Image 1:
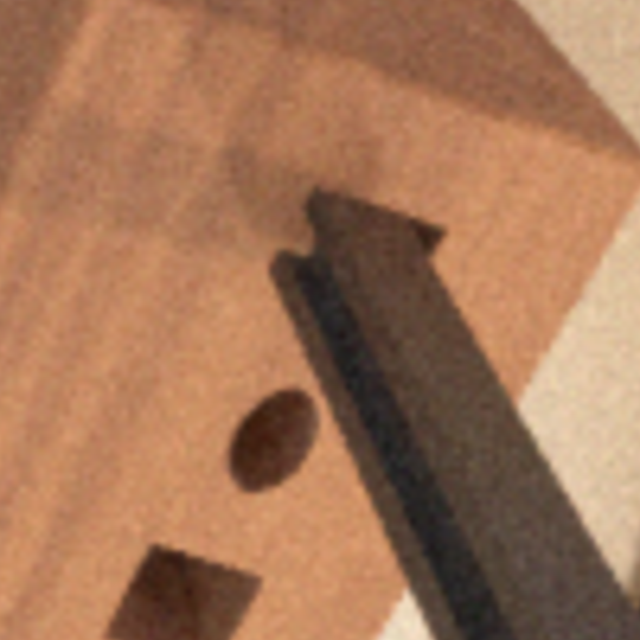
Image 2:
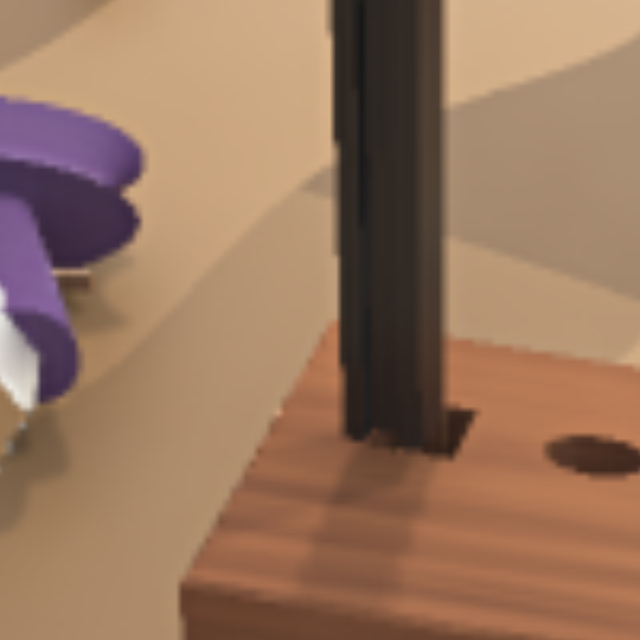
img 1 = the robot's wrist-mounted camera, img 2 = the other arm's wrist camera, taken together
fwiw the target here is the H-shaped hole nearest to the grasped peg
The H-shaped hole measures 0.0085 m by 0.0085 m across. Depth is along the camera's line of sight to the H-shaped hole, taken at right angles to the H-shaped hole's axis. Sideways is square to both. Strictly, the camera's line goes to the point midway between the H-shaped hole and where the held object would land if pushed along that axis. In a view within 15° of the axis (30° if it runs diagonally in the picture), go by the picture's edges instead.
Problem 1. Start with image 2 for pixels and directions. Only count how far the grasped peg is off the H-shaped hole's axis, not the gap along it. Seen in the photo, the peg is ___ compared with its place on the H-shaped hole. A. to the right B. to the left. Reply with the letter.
B
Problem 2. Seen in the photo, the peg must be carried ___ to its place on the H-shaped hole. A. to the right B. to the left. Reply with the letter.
A
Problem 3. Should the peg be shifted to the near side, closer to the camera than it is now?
No
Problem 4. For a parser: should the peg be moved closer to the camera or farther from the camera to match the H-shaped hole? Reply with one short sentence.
It should be moved farther from the camera.
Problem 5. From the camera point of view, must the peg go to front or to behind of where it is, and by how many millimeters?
To behind, 4 mm
